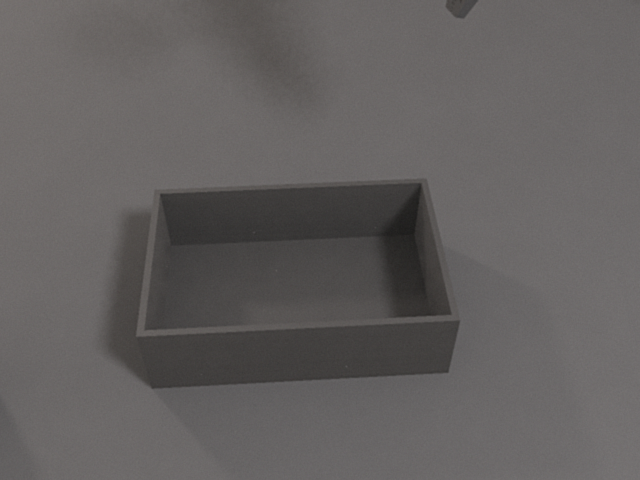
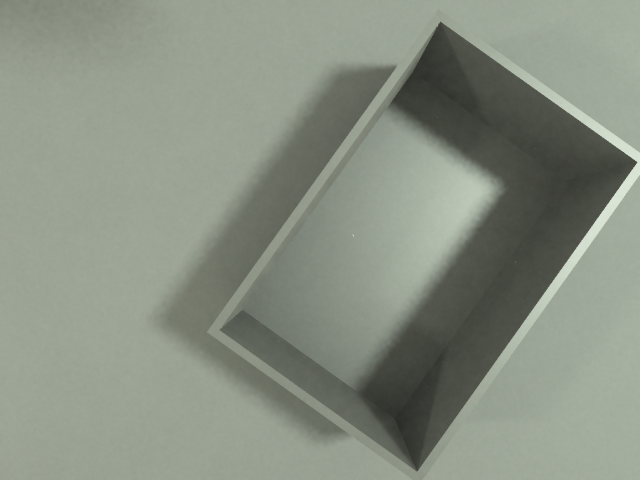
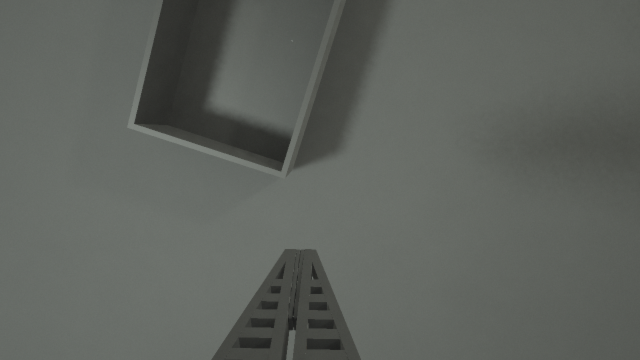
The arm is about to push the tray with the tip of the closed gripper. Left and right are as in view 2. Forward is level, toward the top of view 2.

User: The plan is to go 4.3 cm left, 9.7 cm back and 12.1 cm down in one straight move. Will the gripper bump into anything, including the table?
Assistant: Yes.
